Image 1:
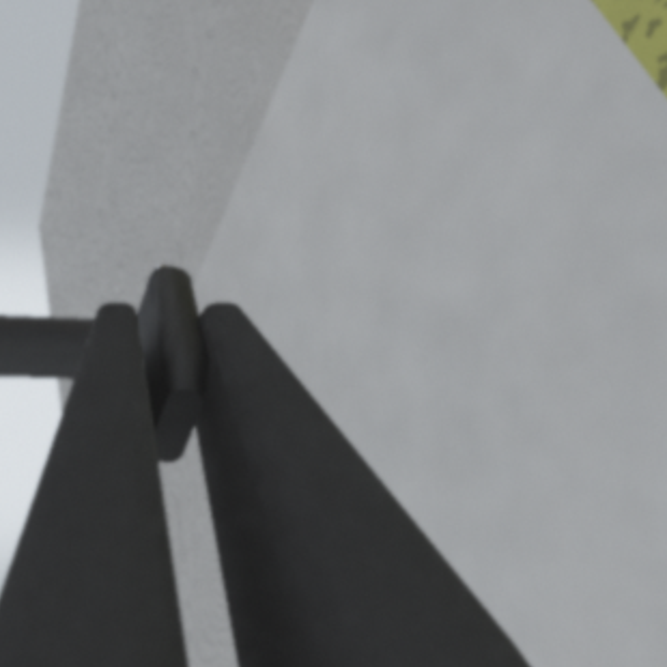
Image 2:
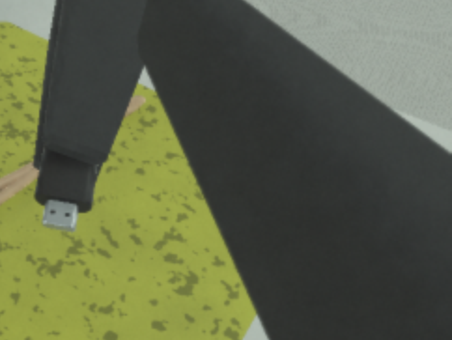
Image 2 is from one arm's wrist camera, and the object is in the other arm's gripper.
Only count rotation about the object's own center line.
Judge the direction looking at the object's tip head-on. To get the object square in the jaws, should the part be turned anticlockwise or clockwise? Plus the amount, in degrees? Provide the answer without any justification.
clockwise, 14°
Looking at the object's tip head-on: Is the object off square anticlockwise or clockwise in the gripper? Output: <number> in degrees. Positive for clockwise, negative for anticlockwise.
-14
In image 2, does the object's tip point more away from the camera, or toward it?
toward
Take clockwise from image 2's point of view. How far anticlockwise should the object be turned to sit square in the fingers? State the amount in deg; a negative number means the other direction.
-14
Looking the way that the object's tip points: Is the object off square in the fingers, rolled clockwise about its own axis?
yes
